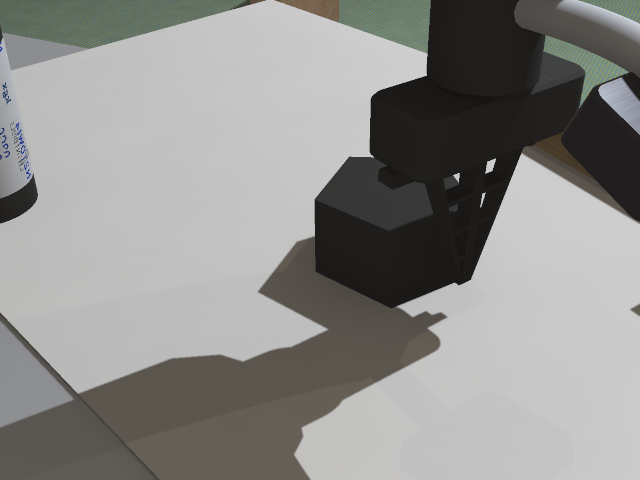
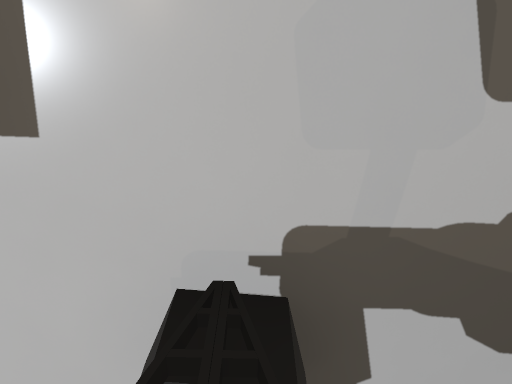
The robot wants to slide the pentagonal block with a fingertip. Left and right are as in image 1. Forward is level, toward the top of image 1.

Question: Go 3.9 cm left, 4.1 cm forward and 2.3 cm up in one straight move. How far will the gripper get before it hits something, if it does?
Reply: About 1.5 cm
